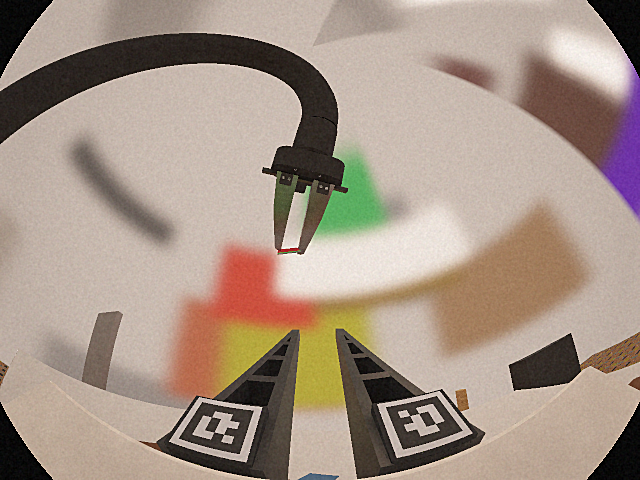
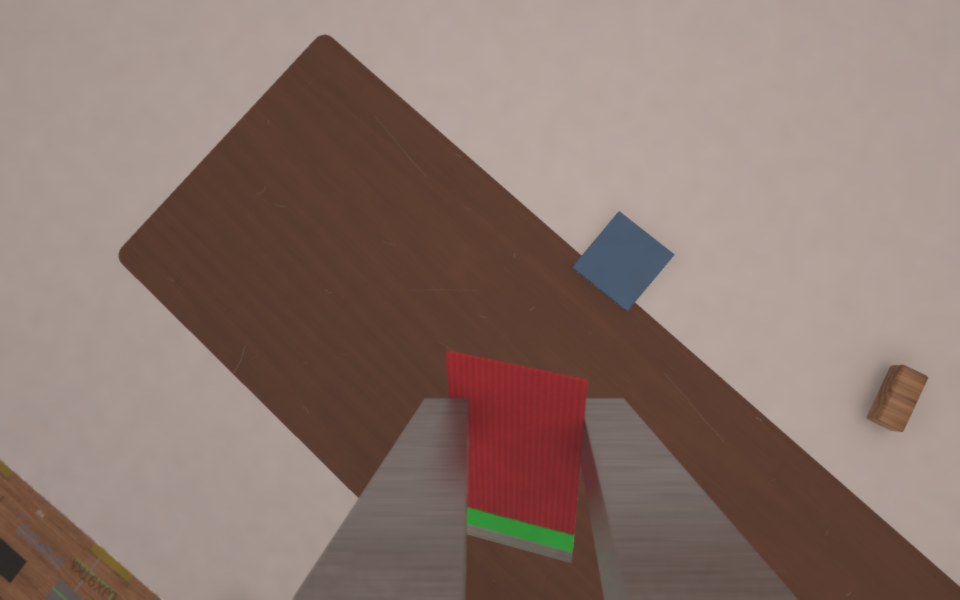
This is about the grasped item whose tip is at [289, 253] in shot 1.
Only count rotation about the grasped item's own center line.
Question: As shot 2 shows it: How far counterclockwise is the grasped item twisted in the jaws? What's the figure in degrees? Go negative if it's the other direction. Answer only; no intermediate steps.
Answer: -19
